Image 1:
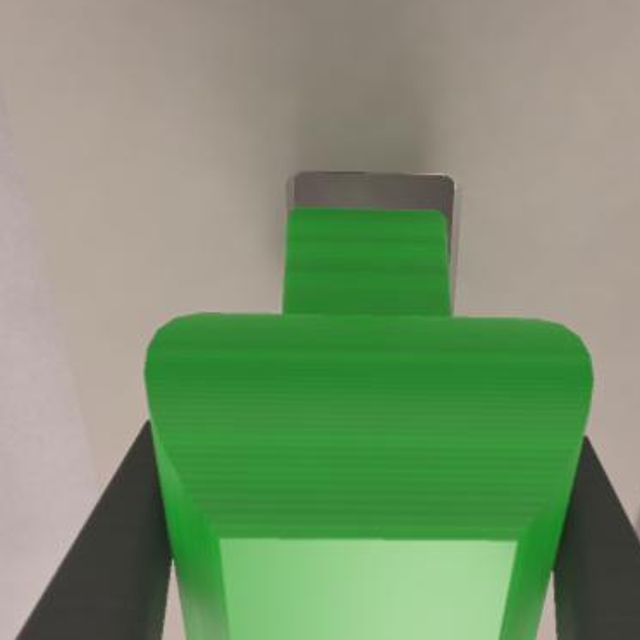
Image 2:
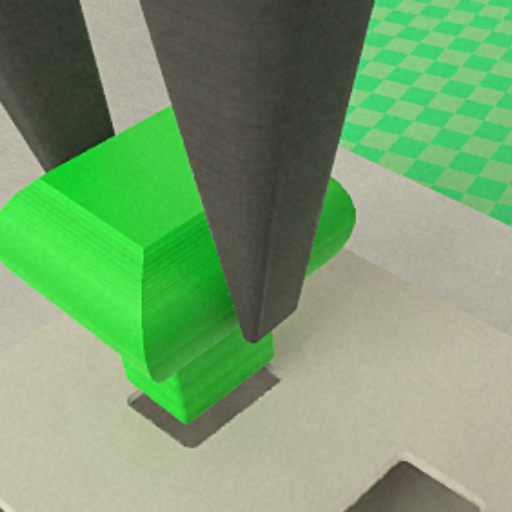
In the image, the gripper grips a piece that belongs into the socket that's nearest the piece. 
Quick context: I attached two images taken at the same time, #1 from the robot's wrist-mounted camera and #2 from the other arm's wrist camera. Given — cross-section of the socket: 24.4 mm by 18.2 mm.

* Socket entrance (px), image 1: (373, 261)
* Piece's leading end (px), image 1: (364, 283)
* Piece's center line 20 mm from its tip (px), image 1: (364, 413)
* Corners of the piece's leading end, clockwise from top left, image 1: (290, 206), (442, 210), (429, 350), (294, 348)
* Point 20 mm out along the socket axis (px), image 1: (370, 383)
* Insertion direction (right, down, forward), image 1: [0.00, -0.76, 0.65]
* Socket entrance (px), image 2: (206, 388)
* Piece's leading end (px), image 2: (201, 369)
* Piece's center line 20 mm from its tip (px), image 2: (188, 293)
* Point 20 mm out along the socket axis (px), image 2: (194, 311)
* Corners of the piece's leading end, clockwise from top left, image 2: (129, 380), (215, 319), (273, 358), (186, 425)
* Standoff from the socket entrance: 4.2 mm
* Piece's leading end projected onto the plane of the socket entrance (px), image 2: (204, 384)
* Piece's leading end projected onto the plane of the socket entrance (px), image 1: (365, 259)
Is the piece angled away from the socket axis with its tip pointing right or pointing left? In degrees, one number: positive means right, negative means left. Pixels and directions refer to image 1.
-1
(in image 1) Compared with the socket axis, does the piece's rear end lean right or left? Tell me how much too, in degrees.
Right, 1°
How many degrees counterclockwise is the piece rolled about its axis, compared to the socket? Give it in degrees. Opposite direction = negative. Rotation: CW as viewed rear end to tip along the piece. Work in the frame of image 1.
-1
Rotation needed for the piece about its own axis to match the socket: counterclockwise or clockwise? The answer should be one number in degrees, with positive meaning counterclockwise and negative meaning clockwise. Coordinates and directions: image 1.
1
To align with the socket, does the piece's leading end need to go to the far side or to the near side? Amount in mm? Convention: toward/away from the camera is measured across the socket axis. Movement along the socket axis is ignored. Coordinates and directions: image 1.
Far side, 0.3 mm
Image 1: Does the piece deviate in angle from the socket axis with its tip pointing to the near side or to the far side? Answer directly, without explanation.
Near side
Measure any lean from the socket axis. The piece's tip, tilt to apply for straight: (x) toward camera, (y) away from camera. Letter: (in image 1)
y
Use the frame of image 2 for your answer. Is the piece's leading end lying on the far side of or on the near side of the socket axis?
Far side
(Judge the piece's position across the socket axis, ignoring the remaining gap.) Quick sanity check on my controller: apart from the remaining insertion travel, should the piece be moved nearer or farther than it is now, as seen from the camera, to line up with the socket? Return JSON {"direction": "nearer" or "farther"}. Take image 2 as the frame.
{"direction": "nearer"}
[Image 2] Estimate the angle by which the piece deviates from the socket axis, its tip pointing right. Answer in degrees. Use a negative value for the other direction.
1
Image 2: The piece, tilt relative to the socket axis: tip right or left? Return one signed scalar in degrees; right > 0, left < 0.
1
